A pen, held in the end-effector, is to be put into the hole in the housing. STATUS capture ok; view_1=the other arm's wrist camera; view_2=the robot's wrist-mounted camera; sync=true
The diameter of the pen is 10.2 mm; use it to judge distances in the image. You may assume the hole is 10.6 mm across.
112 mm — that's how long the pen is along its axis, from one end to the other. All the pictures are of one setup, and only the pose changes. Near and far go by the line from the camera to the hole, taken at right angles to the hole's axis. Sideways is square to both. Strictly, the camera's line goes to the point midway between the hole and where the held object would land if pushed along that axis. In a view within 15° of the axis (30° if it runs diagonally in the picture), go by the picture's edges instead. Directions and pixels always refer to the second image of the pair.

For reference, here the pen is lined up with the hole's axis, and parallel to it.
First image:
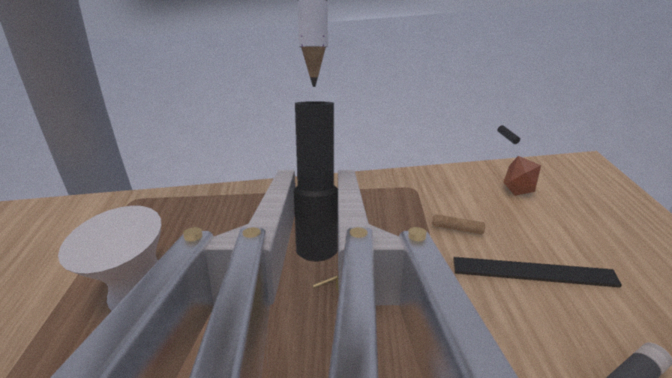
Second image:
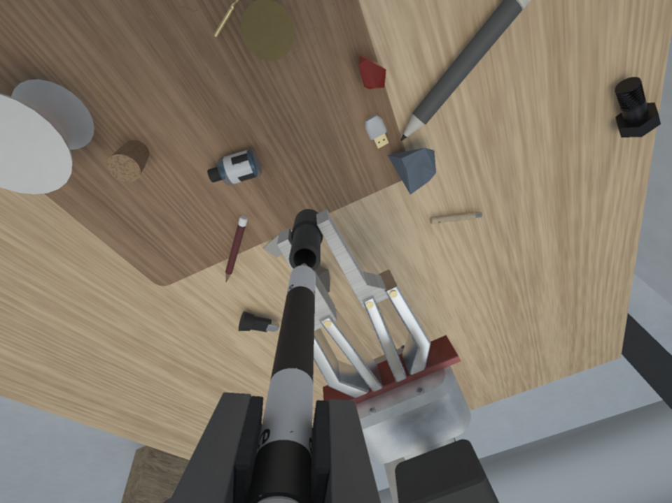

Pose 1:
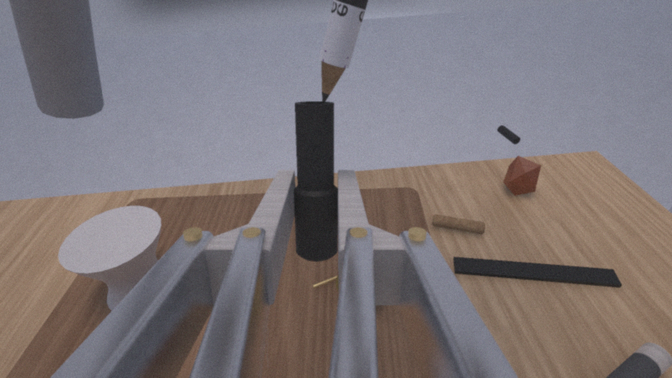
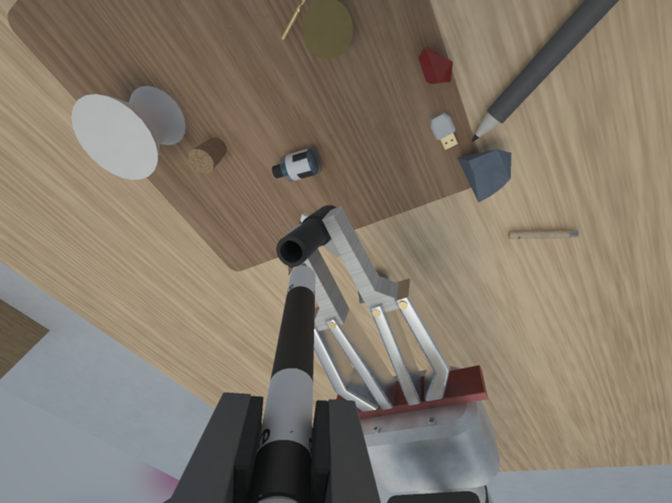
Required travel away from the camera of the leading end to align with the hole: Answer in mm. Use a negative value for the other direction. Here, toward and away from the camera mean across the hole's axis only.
1.1

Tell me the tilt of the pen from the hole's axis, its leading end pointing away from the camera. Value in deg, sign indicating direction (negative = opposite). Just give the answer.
12
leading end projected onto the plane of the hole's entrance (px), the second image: [305, 263]

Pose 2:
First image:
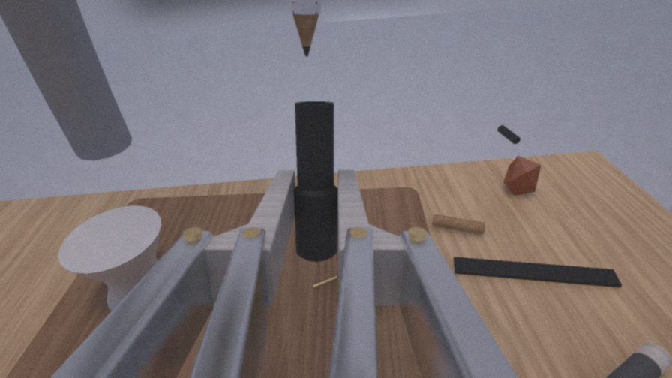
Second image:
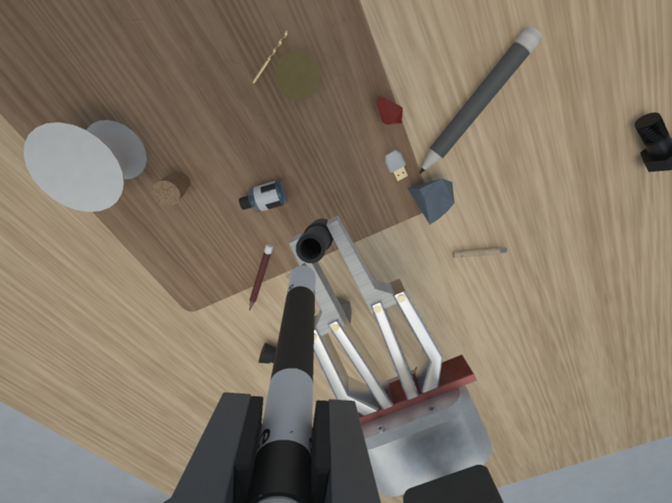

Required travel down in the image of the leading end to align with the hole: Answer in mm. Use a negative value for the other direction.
-3.7

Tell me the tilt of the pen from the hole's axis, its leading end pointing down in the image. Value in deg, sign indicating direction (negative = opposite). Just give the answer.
-10
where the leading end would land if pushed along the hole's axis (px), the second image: [309, 256]

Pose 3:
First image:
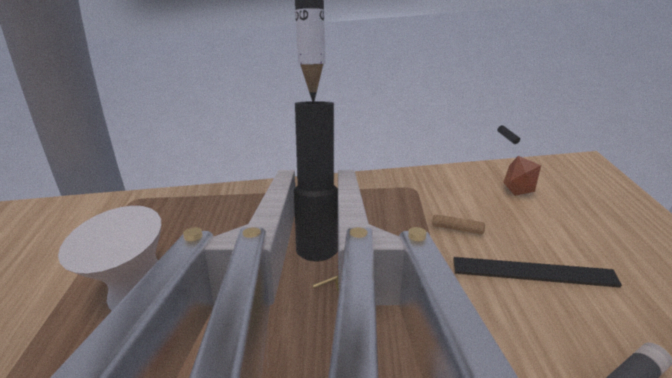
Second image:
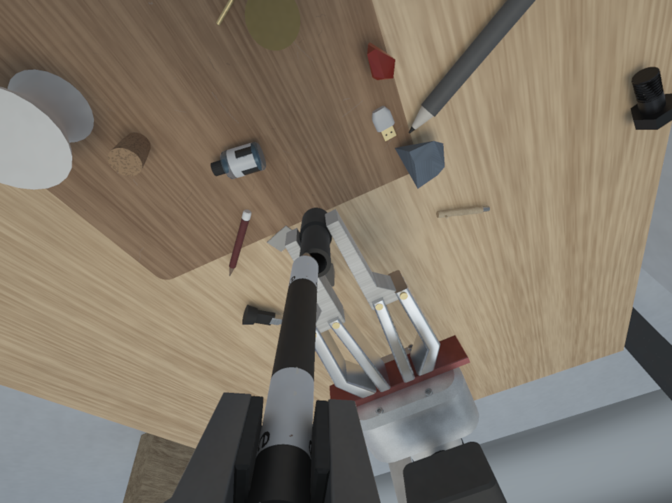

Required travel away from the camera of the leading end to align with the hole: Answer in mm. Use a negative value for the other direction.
4.8

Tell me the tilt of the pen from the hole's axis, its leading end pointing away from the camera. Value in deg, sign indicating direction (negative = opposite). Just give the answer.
-2
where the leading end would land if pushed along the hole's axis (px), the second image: [306, 252]

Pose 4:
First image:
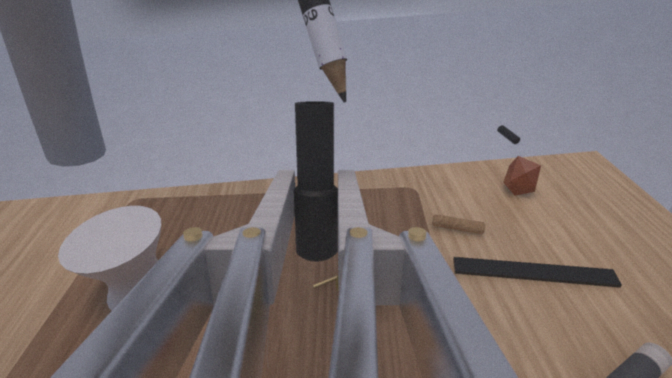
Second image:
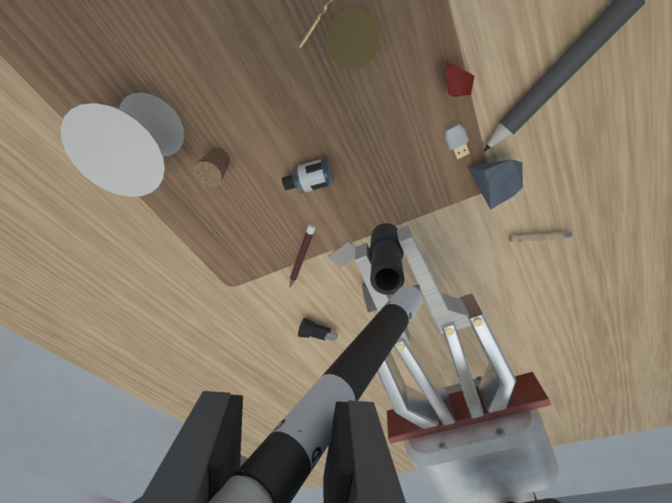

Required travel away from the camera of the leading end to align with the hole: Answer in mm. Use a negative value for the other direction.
-4.0

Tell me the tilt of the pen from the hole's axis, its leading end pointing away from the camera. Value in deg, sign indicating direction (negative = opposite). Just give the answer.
6
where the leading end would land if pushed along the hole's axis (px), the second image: [418, 284]

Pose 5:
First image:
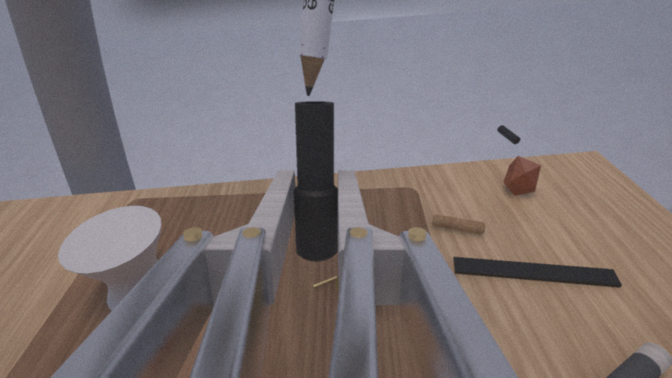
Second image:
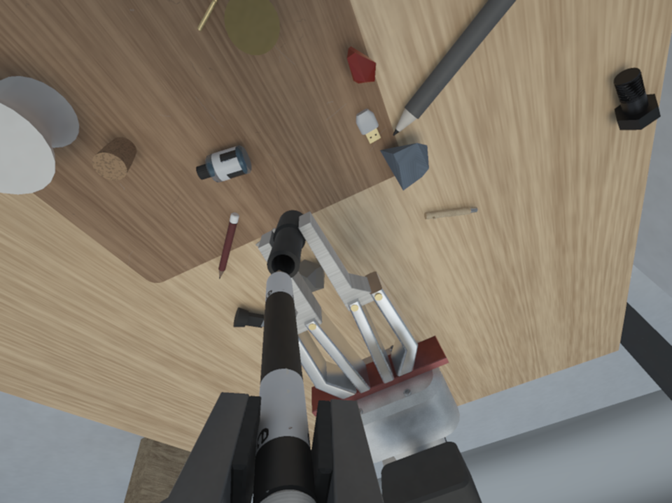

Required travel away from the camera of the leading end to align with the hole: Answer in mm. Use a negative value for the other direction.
-2.0

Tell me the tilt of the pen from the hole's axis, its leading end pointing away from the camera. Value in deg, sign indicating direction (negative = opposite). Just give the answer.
5
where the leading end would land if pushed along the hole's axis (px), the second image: [279, 268]
